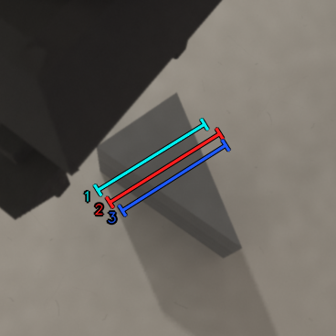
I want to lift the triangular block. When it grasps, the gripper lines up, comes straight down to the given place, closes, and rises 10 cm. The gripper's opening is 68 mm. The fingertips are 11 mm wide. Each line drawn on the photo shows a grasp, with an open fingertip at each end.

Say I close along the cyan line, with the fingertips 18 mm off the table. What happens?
It's held firmly, and lifts cleanly.
